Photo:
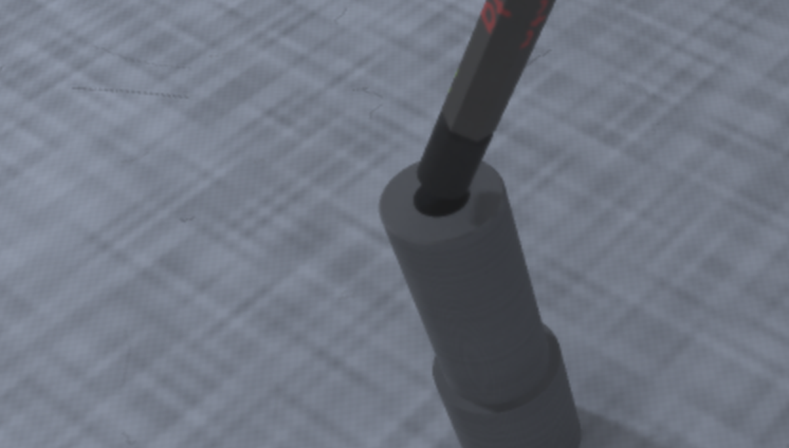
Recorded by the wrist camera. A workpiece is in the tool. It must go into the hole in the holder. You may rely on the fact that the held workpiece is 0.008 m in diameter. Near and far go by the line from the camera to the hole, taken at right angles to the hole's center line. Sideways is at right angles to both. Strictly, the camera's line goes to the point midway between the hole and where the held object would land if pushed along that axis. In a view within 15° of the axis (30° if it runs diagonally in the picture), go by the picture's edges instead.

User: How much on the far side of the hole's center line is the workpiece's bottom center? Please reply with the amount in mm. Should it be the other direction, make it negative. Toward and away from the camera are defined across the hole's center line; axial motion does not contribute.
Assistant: 0
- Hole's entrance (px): (441, 196)
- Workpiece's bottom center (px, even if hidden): (441, 182)
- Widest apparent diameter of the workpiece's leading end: 41 px
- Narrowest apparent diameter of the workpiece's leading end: 28 px
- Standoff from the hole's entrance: 3 mm
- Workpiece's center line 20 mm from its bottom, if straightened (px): (406, 77)
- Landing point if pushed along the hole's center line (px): (445, 196)
